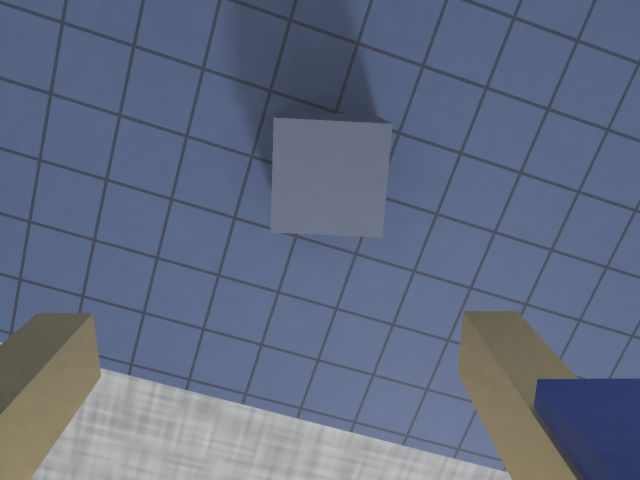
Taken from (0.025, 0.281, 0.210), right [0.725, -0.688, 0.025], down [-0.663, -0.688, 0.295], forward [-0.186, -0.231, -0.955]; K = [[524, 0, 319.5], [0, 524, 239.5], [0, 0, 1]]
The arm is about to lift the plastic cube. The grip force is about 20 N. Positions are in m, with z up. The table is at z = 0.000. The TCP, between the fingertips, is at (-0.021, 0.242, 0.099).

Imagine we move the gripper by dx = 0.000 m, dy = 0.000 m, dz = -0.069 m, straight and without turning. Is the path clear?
Yes.

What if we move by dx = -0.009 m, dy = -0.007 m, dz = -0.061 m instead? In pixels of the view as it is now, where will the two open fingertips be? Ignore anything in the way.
(163, 287) and (404, 286)
